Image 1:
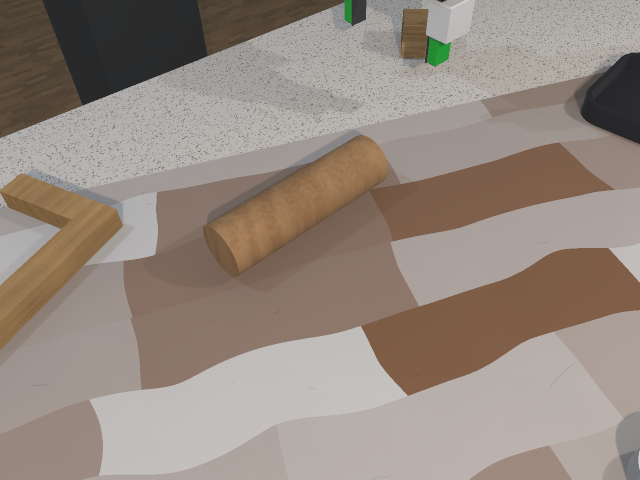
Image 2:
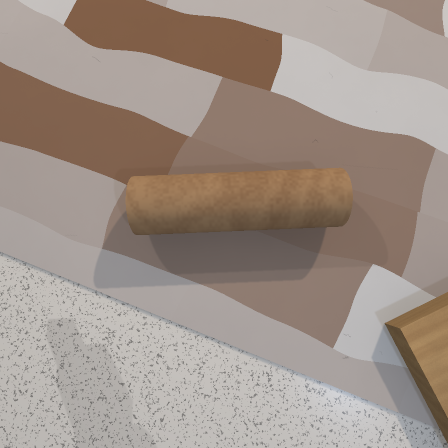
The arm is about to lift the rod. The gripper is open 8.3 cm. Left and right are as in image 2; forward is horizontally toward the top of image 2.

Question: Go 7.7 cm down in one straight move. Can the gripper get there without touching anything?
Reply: No.
